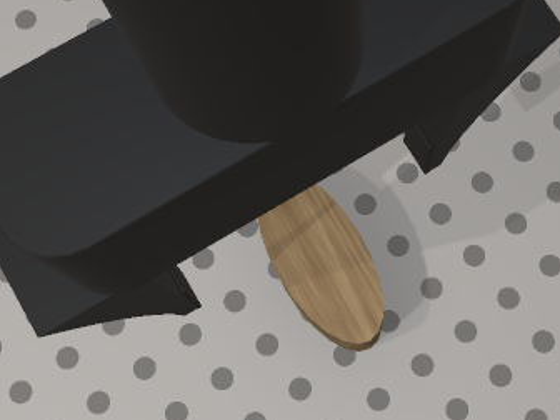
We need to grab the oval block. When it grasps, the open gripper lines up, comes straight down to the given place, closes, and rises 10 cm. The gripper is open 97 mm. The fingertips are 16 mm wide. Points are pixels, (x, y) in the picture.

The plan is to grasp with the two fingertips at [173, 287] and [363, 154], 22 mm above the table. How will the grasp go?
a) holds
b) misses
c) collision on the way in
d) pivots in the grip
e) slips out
a
